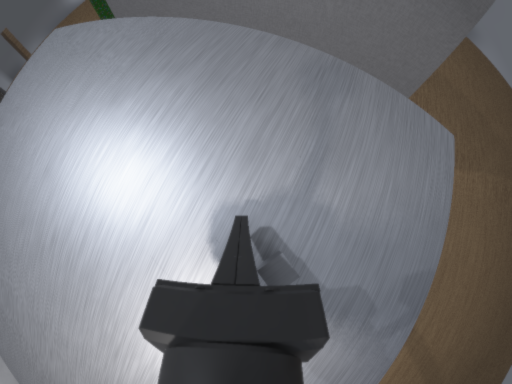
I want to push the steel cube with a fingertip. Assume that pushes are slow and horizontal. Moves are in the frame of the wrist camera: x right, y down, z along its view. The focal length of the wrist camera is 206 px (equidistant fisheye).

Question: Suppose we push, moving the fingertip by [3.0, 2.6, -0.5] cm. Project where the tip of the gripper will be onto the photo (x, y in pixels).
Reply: [280, 257]

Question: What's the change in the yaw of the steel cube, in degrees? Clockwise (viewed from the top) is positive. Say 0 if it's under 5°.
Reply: 20
